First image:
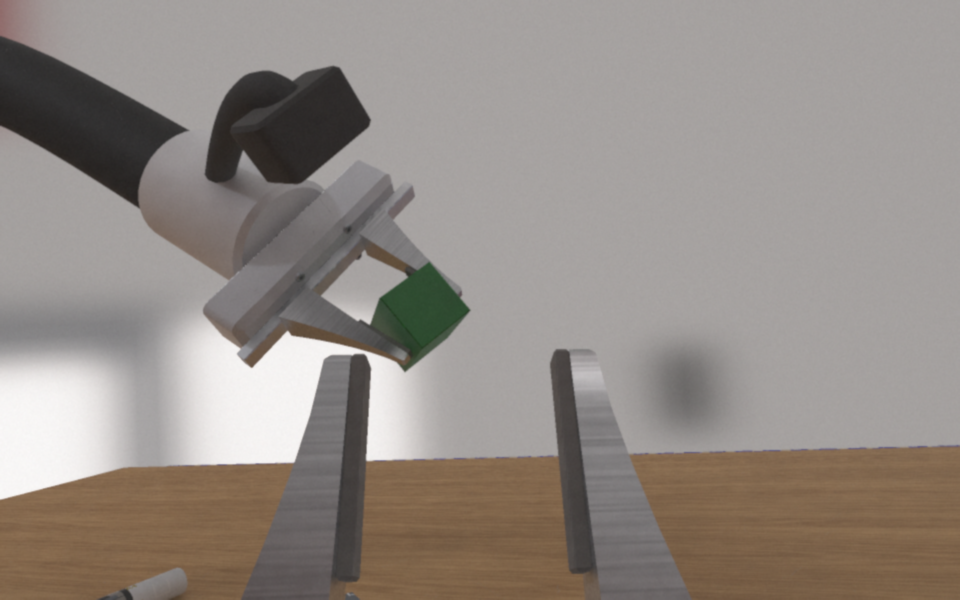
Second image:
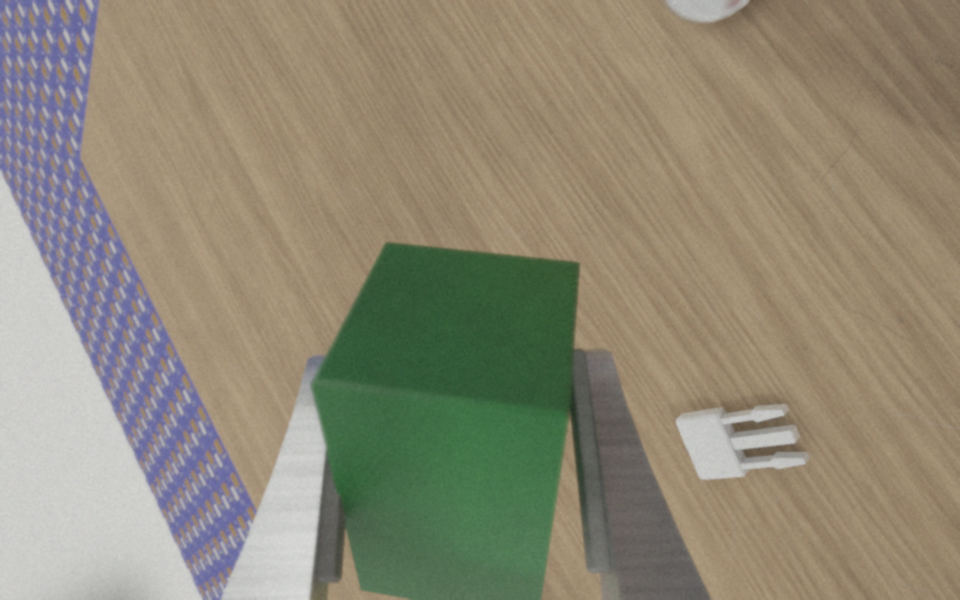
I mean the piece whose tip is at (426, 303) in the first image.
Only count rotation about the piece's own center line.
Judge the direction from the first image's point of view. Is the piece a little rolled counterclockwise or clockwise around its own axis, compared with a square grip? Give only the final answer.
clockwise

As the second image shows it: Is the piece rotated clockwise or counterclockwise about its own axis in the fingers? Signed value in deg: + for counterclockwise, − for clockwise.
-11.9

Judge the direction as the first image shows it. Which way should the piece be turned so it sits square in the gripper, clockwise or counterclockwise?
counterclockwise

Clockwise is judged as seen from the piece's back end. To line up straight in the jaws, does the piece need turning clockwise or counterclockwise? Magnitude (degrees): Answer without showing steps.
clockwise, 11.9 deg
